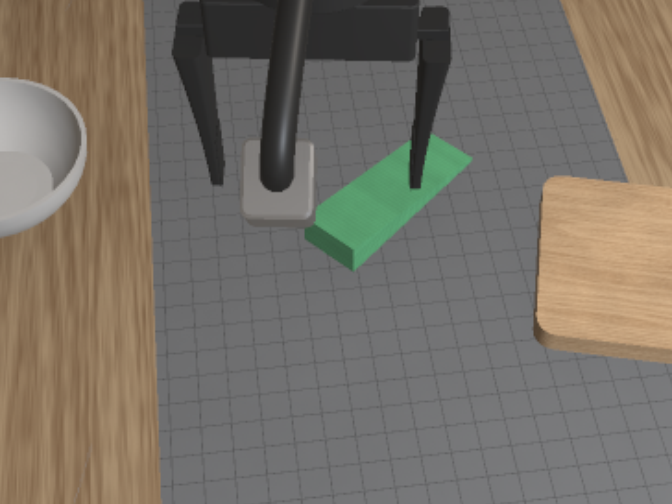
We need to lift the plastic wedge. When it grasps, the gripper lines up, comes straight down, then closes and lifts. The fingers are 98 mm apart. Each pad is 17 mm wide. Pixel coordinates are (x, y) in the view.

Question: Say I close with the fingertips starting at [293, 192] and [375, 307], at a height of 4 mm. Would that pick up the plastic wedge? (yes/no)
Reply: yes
